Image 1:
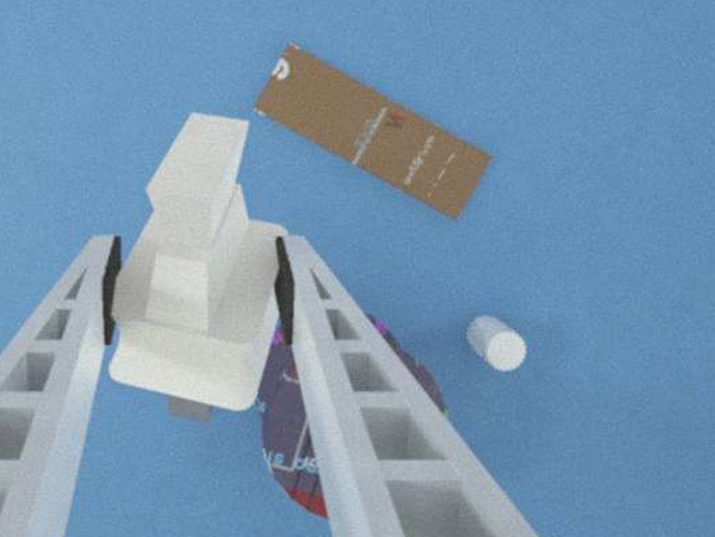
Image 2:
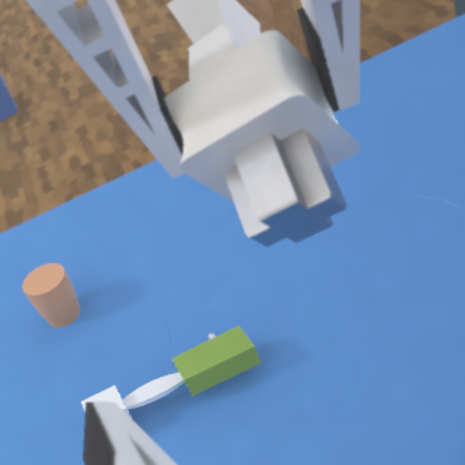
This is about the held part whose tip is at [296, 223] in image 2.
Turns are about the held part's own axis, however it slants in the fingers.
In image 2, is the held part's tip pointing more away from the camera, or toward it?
toward
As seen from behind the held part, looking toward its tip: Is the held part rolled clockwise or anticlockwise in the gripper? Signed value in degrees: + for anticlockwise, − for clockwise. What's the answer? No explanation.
-16
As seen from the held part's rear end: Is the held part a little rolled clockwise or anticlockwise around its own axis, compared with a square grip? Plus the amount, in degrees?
16 degrees clockwise
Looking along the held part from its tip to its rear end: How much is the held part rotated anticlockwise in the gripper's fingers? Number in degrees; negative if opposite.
+16
